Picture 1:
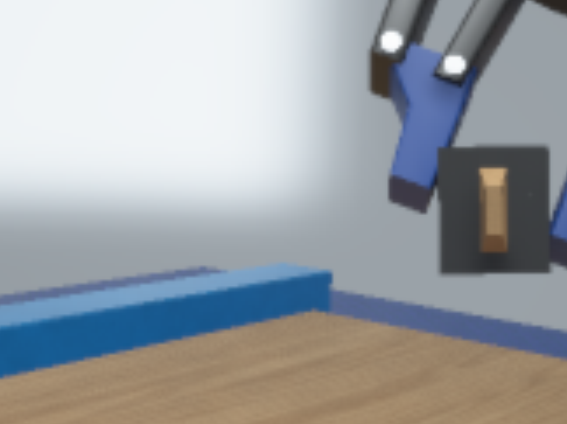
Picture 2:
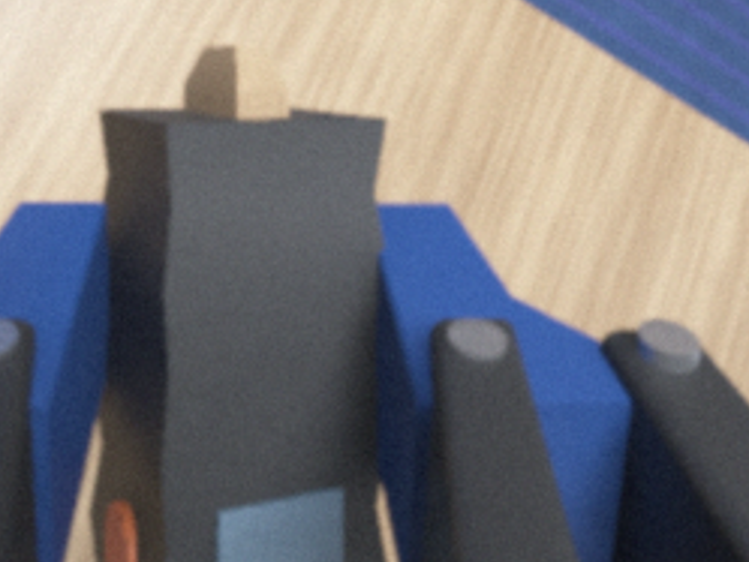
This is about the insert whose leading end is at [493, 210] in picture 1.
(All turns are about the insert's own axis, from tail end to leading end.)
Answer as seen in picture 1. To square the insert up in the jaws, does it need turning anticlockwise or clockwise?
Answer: clockwise
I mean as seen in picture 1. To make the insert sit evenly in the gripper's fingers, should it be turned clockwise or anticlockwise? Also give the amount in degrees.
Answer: clockwise, 22 deg
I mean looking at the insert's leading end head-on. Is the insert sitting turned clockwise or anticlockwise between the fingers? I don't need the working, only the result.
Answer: anticlockwise
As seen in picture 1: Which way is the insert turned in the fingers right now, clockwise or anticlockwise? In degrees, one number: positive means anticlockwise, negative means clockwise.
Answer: +22
